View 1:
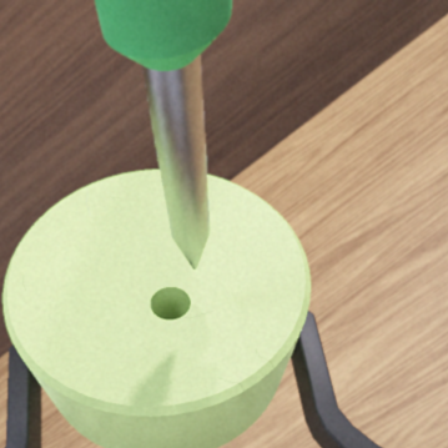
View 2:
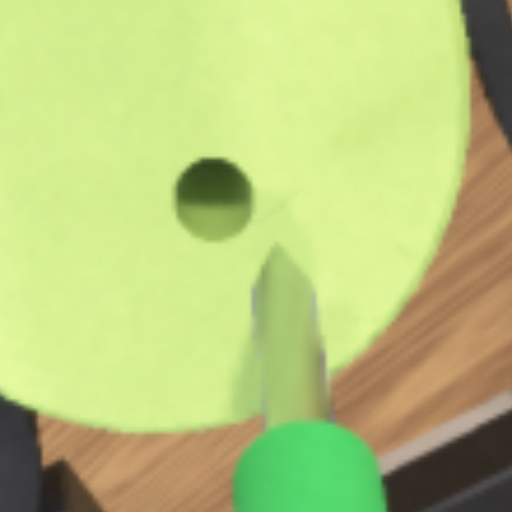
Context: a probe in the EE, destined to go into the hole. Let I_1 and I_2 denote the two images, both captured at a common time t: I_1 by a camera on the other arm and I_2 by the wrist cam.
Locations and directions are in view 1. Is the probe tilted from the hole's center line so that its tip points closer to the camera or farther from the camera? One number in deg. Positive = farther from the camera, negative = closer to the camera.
4
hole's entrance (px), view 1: [170, 303]
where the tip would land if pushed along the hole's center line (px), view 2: [263, 196]
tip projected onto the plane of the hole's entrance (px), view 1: [194, 308]
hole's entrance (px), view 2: [214, 200]
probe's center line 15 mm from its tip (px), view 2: [293, 378]
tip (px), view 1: [194, 267]
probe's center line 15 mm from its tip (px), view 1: [182, 159]

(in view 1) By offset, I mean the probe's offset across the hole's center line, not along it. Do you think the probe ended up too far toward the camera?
Yes

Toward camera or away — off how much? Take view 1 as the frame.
1.1 mm toward the camera.
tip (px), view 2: [277, 247]
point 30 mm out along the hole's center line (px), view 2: [260, 419]

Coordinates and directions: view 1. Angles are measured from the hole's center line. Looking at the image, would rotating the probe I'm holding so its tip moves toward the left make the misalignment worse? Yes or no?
No

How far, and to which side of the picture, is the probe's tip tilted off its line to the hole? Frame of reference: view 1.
4° to the right

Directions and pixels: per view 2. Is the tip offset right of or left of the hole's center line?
right

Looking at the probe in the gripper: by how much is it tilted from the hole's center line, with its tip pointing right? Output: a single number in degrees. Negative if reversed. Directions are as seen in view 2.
4

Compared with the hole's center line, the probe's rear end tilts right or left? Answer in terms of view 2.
left

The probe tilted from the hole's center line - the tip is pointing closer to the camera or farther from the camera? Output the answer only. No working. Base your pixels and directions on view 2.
closer

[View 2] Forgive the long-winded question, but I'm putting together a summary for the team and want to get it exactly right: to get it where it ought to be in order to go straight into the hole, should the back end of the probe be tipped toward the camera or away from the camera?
Toward
